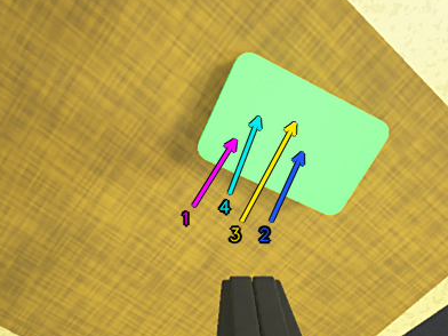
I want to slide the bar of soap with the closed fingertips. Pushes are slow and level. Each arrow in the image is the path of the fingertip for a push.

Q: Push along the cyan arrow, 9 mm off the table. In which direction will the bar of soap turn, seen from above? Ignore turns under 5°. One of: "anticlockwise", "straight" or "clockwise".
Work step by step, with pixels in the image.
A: The push goes from (229, 192) to (258, 118).
In the image, it goes mostly up.
The center of mass is at (288, 136).
The push's line passes left of the center of mass.
Pushing up, left of the center of mass, turns it clockwise.
Answer: clockwise
